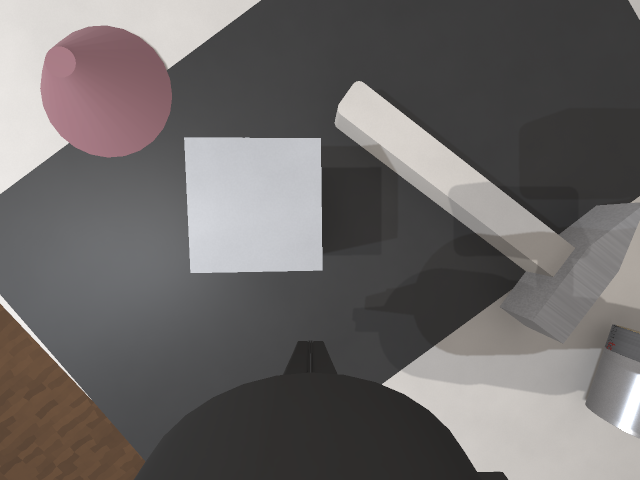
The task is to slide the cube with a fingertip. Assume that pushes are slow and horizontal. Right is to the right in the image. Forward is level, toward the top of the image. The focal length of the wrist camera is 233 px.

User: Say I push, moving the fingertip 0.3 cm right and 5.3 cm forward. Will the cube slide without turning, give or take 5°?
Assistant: No.
